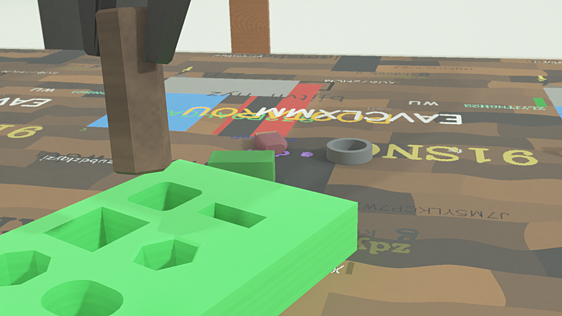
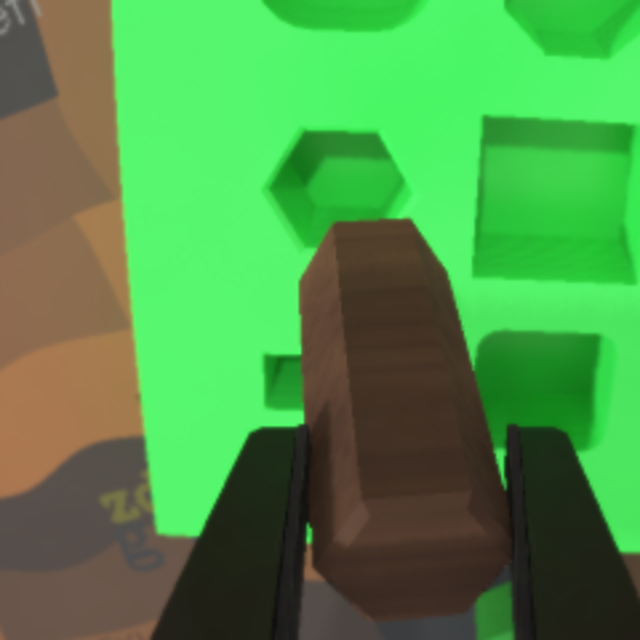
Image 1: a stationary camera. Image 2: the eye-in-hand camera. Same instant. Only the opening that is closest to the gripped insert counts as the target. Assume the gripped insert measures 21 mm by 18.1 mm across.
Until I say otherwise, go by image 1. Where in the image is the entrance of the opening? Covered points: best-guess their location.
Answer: [165, 252]
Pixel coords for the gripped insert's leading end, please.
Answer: [143, 169]
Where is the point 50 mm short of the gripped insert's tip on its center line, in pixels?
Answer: [128, 24]
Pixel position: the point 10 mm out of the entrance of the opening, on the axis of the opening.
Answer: [163, 227]
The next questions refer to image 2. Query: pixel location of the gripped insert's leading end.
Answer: [372, 272]
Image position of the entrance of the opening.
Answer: [340, 193]
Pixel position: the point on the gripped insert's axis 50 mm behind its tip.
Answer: [412, 531]
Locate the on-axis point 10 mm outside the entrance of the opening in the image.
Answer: [335, 215]
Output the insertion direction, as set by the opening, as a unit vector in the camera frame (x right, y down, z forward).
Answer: [0.00, -0.46, 0.89]
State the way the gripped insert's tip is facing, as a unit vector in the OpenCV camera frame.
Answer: [-0.13, -0.56, 0.82]
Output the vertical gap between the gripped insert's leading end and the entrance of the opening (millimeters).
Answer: 30.4 mm
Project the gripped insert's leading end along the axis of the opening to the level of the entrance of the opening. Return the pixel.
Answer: [382, 194]
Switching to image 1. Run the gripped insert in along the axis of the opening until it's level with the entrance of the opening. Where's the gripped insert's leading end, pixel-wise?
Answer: [151, 247]
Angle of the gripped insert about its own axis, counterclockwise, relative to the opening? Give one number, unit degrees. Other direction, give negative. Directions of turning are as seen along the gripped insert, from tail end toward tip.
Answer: +3
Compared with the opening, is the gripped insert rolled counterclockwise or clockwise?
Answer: counterclockwise
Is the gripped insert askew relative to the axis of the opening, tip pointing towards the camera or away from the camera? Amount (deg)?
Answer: towards, 10°
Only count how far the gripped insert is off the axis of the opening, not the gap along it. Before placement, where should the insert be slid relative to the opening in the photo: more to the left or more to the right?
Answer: It should be slid more to the right.
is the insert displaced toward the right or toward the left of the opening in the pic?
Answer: toward the left
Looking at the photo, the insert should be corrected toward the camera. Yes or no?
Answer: Yes
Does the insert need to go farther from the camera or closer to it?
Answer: Closer to the camera, by 5.1 mm.
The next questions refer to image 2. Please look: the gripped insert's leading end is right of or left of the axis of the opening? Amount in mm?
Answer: right, 6.9 mm
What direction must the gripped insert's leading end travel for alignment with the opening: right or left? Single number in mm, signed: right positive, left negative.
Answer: -6.9
